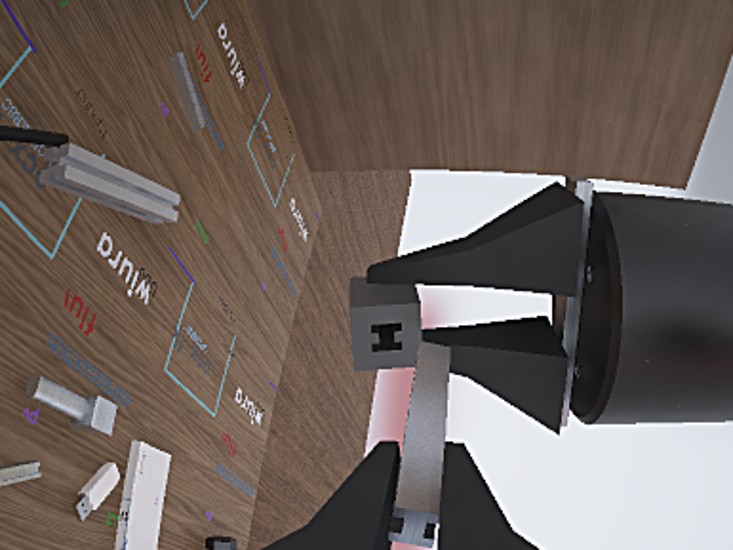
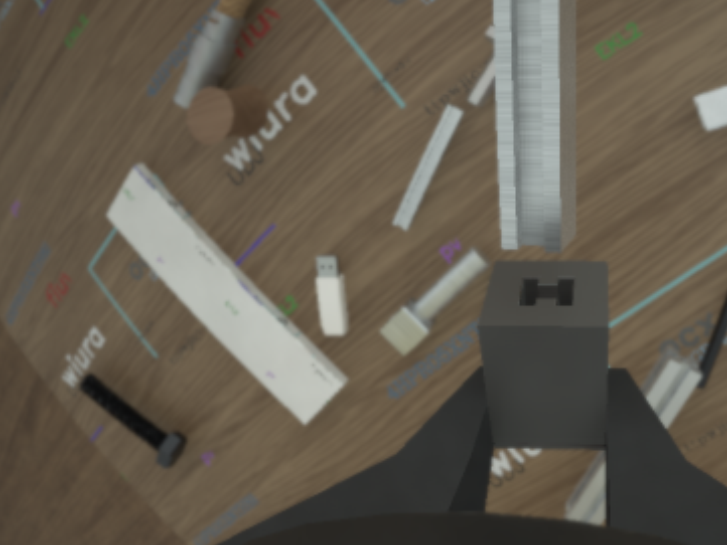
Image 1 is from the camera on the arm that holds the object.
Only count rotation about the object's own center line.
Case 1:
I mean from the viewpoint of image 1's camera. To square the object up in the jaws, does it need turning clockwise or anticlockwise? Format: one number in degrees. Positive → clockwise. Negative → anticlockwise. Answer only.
-12.2
